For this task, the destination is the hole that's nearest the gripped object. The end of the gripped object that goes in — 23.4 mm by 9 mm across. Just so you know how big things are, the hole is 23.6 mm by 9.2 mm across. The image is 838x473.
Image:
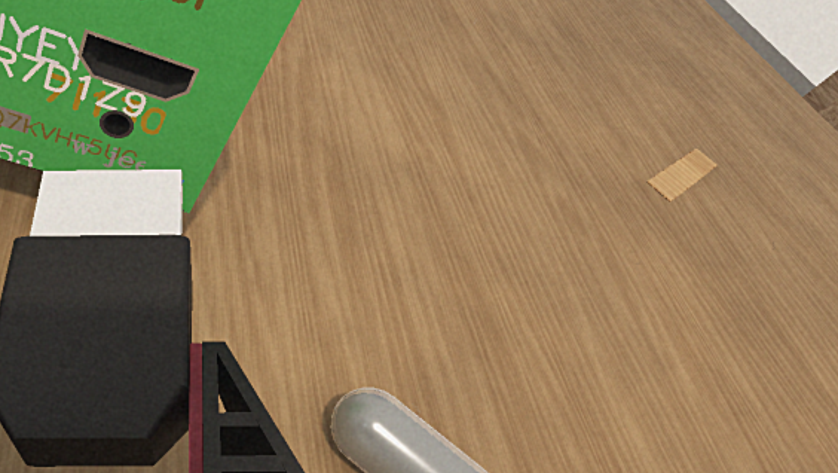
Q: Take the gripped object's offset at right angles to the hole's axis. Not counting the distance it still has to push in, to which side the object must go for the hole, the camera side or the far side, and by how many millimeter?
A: To the far side, 1.4 mm.
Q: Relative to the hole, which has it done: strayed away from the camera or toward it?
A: toward
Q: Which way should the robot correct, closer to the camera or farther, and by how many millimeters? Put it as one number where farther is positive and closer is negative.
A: +1.4 mm
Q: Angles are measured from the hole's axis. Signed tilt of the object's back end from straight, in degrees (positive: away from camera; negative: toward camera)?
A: +3°
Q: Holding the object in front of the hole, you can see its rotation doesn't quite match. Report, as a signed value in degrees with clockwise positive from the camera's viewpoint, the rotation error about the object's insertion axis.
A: -22 degrees
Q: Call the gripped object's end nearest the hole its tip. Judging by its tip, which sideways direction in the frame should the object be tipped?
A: Right
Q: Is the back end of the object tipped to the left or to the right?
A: right
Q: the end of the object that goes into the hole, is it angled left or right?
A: left
